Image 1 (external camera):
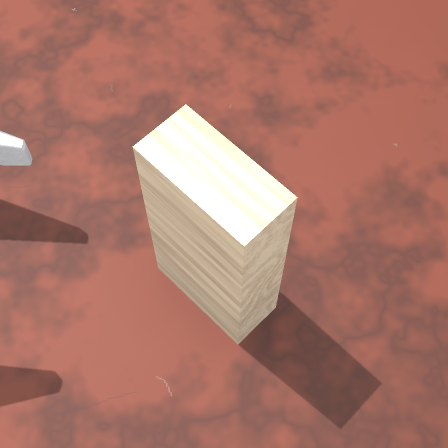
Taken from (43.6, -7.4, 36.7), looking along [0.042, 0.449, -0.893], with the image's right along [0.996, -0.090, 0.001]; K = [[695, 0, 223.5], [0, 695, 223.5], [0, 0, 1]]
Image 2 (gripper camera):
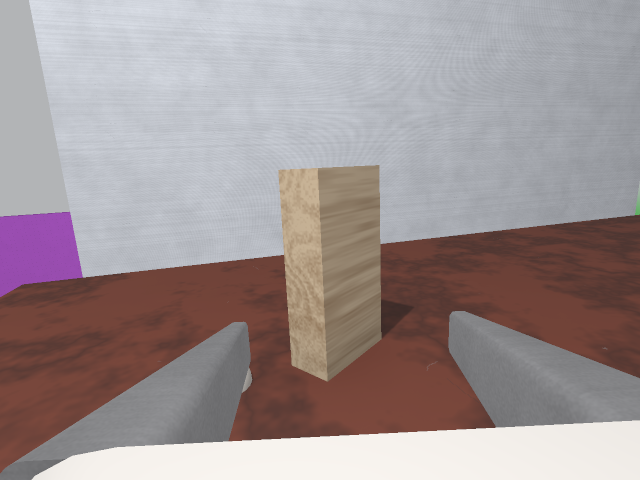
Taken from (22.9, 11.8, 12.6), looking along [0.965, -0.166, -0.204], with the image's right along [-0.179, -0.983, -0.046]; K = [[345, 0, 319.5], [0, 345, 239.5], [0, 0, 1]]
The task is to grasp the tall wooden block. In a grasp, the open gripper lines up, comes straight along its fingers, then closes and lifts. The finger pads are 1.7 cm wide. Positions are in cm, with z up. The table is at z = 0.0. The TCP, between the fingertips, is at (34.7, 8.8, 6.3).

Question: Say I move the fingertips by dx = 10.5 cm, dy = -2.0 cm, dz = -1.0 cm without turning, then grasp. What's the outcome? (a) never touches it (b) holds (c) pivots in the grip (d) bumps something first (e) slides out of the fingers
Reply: b
